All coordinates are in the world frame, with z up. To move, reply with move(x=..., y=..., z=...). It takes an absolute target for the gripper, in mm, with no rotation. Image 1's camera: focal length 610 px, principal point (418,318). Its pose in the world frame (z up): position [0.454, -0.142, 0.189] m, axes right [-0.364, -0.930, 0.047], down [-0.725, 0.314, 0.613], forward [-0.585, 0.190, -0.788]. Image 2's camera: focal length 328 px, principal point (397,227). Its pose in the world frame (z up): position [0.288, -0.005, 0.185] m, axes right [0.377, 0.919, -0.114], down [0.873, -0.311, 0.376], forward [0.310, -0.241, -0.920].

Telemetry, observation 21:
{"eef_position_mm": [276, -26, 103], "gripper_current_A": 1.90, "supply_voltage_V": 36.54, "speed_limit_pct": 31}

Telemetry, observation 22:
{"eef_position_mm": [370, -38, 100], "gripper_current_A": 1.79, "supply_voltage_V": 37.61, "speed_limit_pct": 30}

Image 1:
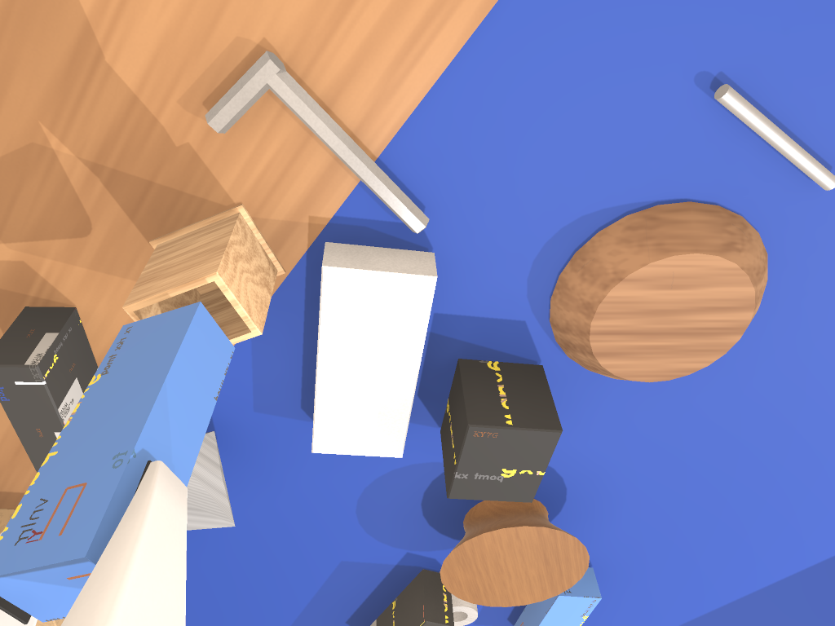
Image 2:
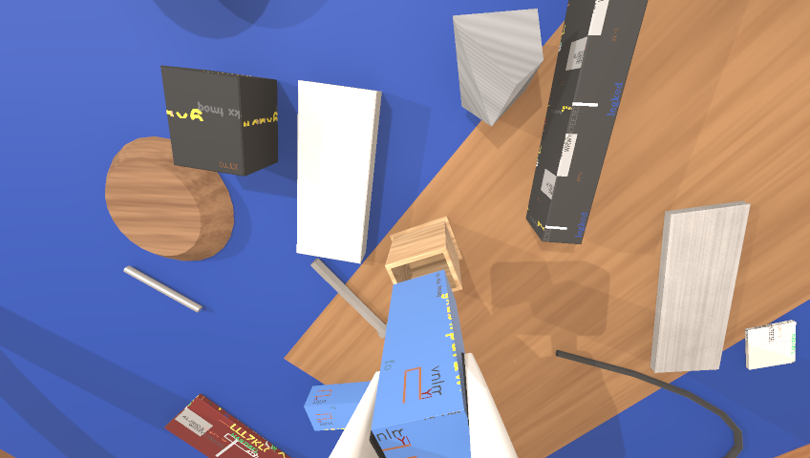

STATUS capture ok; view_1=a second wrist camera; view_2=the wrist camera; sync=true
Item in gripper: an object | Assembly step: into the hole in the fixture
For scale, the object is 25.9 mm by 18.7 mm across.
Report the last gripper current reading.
1.79 A
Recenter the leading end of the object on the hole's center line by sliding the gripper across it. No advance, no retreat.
move(x=367, y=-38, z=100)
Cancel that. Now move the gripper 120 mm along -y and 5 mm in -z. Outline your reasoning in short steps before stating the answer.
Now at [370, -38, 100]
Move by [0, -120, -5]
x: 370 + 0 = 370
y: -38 - 120 = -158
z: 100 - 5 = 95
Answer: move(x=370, y=-158, z=95)
